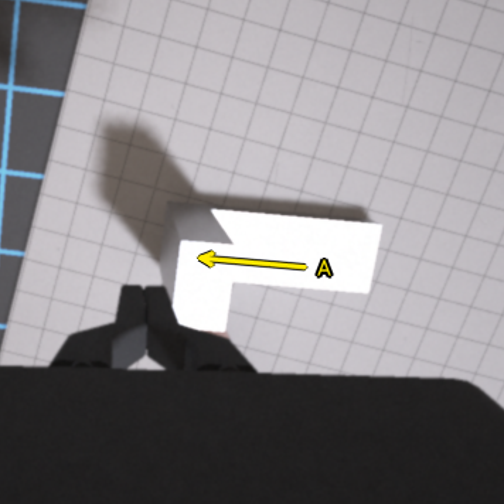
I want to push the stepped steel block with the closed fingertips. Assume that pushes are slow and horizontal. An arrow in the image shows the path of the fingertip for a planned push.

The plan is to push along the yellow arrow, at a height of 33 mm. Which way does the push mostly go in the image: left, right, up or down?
left

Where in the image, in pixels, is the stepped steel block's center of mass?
(233, 253)

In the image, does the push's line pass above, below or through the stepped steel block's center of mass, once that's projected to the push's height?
Through it

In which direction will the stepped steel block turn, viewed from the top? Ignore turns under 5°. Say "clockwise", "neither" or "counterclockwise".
neither
